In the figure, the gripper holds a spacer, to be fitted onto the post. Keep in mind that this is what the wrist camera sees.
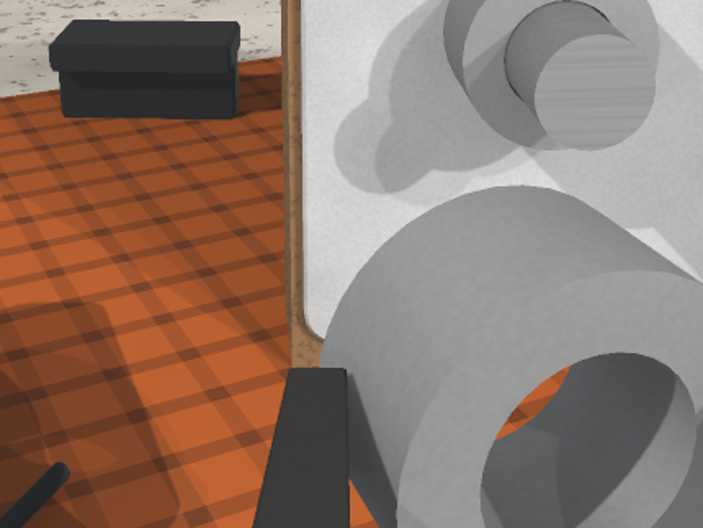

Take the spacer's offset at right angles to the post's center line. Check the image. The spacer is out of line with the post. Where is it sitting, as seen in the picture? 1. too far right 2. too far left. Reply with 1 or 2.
2
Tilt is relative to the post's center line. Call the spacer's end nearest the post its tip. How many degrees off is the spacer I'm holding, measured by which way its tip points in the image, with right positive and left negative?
-14.8°
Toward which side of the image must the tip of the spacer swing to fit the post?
Right
